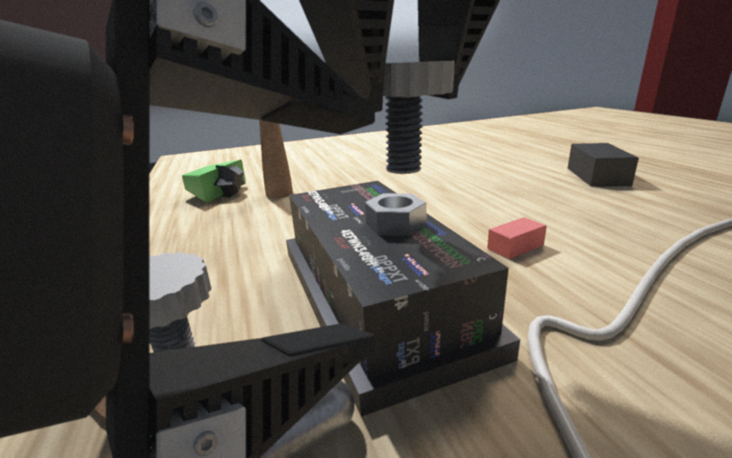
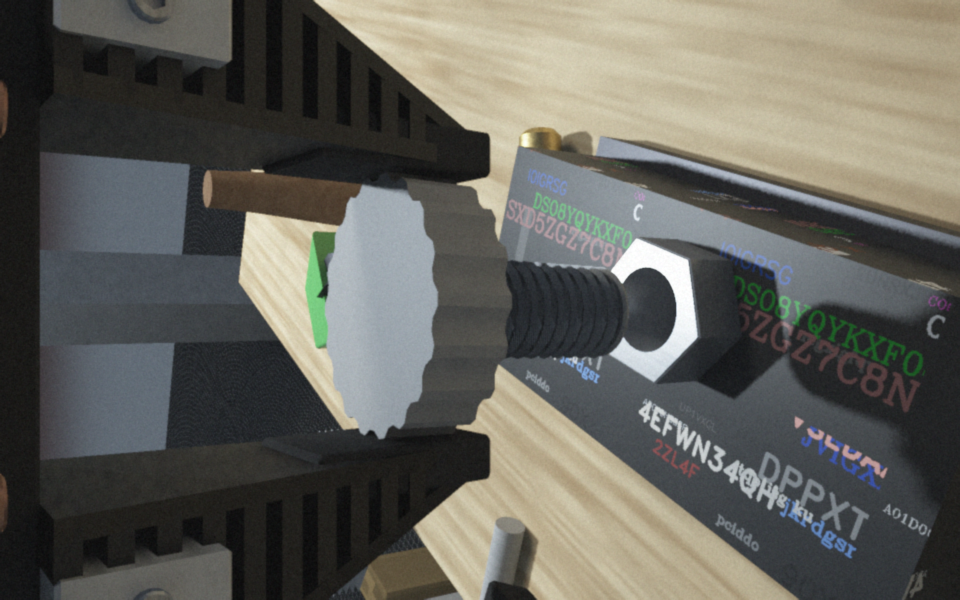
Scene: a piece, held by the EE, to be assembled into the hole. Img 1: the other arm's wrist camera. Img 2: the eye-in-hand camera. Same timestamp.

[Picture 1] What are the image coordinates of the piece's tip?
[403, 170]
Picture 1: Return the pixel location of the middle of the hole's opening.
[395, 202]
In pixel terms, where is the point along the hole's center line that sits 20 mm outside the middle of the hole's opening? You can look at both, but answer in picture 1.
[394, 159]
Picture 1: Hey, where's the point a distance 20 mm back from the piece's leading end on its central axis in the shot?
[403, 122]
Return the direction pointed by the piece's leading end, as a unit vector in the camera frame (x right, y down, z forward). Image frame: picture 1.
[0.03, 0.92, 0.38]
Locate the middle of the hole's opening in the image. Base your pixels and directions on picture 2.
[645, 309]
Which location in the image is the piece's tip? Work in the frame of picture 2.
[600, 312]
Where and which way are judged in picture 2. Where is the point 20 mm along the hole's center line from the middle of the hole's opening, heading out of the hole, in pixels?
[562, 309]
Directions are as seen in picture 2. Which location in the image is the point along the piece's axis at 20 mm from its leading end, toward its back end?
[504, 309]
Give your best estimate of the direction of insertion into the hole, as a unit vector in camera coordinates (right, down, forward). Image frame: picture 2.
[0.85, 0.00, 0.53]
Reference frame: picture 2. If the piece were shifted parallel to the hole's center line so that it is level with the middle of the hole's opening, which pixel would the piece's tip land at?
[667, 311]
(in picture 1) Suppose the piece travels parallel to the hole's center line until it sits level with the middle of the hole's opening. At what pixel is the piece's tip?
[403, 205]
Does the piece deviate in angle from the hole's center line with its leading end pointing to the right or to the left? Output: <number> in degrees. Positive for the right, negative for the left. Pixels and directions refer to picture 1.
-1
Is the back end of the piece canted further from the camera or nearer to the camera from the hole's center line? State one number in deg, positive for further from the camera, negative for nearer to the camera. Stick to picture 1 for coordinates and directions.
1
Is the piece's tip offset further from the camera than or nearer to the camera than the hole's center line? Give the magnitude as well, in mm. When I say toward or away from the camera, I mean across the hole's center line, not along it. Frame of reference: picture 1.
nearer, 4 mm
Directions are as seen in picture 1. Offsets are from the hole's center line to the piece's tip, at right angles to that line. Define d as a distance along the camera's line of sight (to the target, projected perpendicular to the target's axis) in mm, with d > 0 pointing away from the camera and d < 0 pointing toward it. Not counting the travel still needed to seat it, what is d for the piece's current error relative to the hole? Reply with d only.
-4
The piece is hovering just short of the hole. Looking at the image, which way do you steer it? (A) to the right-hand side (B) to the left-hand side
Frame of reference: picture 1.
B
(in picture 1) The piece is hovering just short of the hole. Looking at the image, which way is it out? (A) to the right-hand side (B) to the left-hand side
A
